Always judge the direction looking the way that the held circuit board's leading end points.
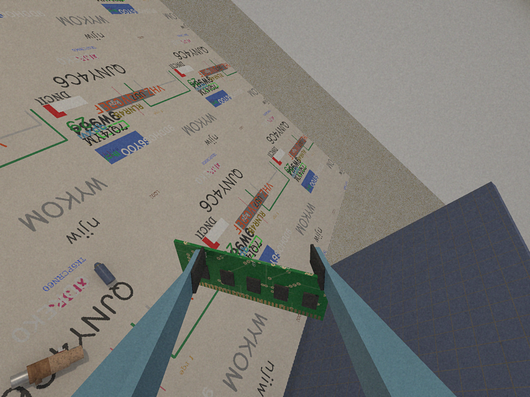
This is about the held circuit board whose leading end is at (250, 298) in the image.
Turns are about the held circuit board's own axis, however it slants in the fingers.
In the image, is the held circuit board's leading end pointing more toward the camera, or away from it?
away
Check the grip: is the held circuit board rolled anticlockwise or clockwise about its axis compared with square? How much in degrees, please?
19° clockwise
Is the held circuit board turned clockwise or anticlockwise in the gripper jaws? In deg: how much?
19° clockwise
